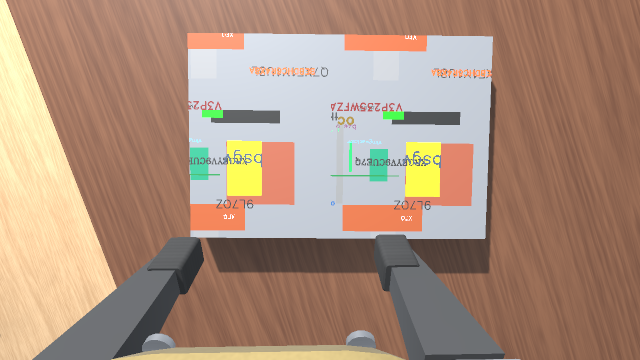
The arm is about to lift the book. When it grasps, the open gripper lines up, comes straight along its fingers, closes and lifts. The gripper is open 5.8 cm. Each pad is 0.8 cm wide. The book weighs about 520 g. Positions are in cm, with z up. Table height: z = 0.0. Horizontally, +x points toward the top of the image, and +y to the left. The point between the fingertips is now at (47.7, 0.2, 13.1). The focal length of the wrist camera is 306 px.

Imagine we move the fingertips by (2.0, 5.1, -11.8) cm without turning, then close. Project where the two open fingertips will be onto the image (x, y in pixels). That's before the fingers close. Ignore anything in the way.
(192, 175) and (272, 174)

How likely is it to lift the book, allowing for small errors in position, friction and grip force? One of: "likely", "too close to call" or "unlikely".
unlikely

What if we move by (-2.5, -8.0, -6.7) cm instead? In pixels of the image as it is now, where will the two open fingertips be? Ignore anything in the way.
(390, 258) and (493, 257)

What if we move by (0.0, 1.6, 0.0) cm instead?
(155, 249) and (327, 247)

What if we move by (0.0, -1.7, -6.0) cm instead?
(276, 217) and (384, 216)

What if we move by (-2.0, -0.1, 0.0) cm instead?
(207, 306) and (377, 304)

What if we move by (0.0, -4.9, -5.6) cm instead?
(336, 219) and (447, 217)

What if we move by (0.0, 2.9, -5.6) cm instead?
(186, 219) and (298, 217)

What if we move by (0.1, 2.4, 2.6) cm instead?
(66, 276) and (297, 273)
